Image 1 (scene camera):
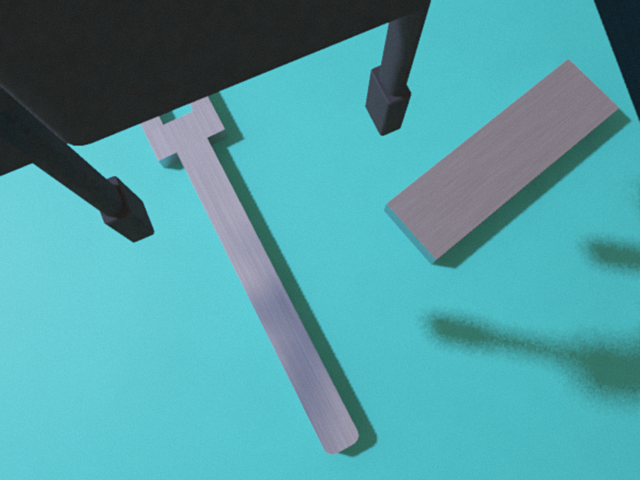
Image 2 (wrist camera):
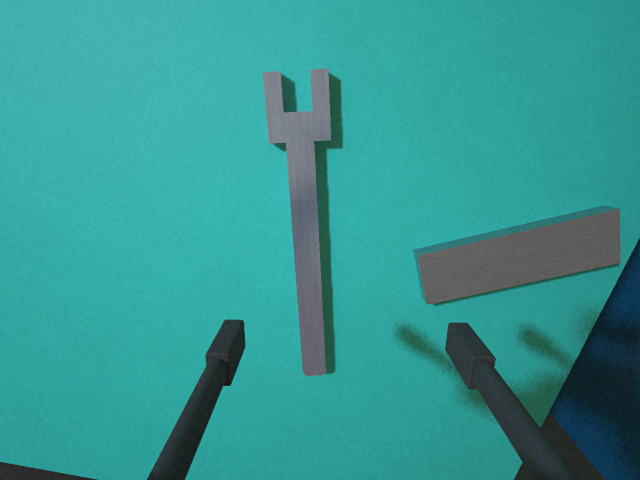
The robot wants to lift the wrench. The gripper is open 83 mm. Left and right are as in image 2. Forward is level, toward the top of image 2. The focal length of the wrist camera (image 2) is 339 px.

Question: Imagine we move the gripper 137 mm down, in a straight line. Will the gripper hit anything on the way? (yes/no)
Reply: yes

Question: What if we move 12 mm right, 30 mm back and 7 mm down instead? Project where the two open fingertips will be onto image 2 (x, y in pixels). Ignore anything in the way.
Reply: [278, 383] and [460, 386]

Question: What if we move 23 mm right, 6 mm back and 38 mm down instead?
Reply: [306, 304] and [464, 306]

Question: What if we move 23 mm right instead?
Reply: [301, 334] and [503, 336]
